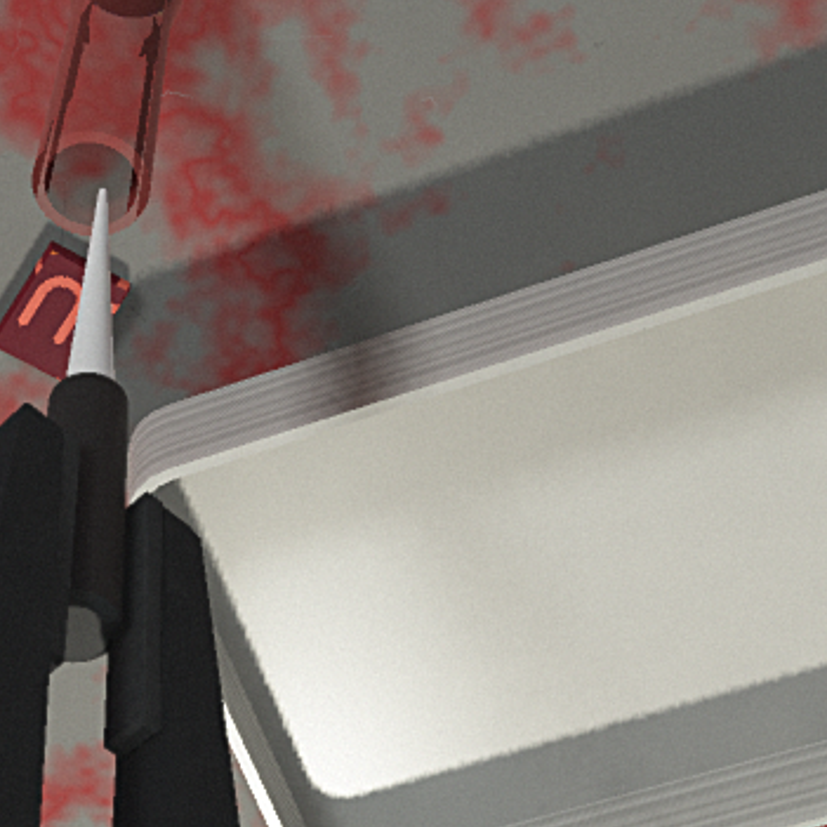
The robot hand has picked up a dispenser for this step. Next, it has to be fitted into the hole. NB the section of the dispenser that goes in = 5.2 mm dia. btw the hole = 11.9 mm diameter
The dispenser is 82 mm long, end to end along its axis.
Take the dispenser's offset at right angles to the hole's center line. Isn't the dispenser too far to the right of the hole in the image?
Yes
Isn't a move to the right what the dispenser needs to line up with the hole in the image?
No
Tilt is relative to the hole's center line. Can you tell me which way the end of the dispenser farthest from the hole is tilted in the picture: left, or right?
Right
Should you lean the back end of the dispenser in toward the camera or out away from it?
away
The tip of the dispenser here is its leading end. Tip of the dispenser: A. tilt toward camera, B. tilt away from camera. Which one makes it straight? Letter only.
A
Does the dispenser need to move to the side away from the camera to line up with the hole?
Yes
